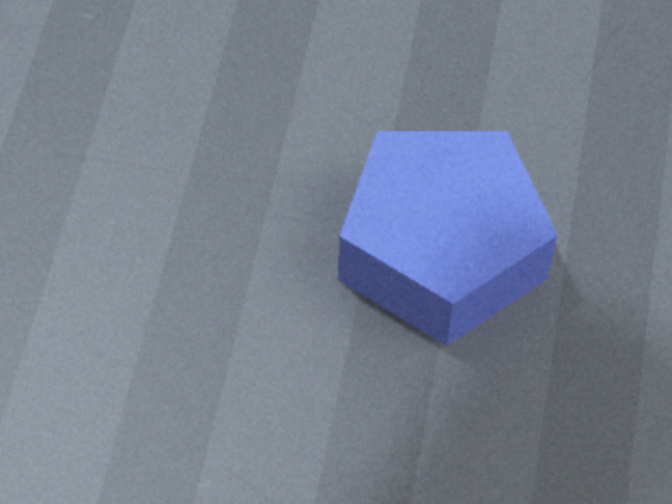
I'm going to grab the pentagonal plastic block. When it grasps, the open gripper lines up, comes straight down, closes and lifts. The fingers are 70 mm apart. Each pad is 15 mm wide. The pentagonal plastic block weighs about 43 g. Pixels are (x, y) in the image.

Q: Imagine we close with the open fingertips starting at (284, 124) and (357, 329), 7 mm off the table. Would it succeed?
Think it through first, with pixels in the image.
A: Way in: clear.
The fingers overlap it by 15 mm from their tips.
They only catch its edge, so the first finger pushes it aside.
Answer: No.
